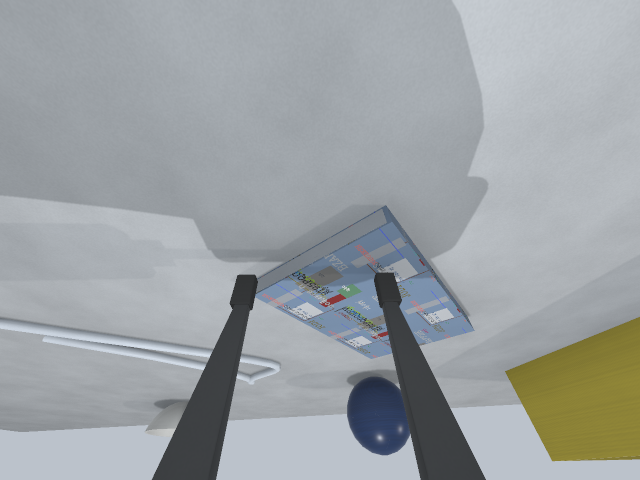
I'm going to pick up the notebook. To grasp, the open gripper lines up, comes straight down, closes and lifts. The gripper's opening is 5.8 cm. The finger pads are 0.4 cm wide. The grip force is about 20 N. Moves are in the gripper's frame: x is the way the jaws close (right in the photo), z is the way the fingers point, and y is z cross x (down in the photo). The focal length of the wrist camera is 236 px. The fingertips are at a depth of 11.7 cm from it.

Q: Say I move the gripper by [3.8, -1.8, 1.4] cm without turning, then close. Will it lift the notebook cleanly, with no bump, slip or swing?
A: No.
